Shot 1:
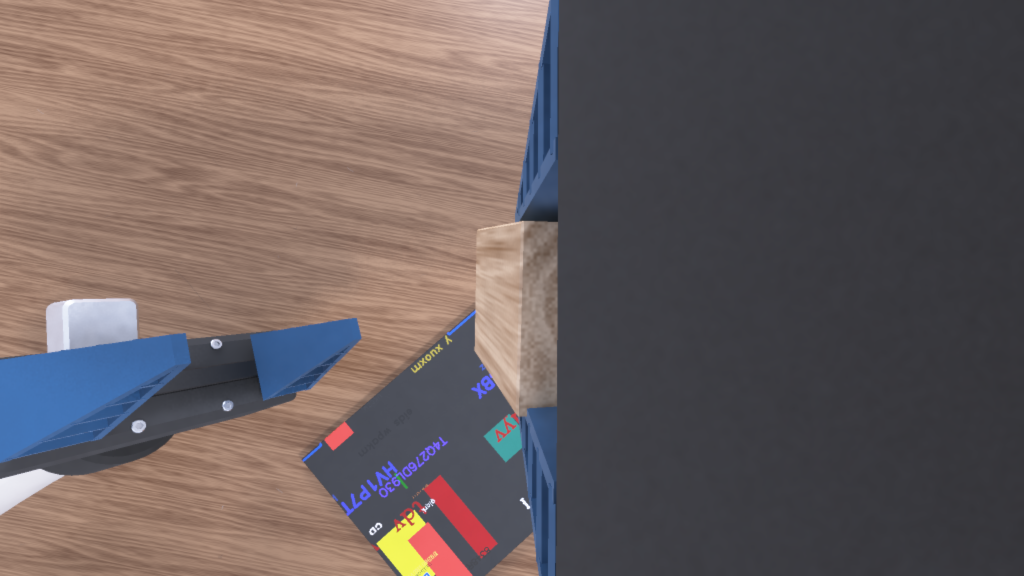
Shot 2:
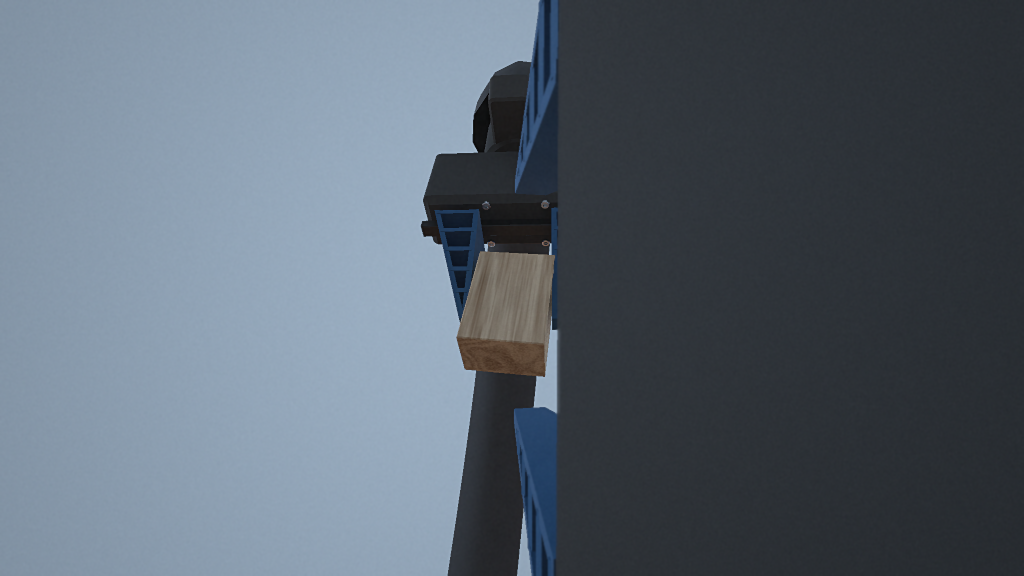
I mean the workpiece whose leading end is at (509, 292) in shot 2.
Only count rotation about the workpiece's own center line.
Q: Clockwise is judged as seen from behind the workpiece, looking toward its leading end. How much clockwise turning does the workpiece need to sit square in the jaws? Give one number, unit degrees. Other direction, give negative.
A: 5

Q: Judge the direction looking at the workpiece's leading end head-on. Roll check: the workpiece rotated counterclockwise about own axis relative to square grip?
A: no
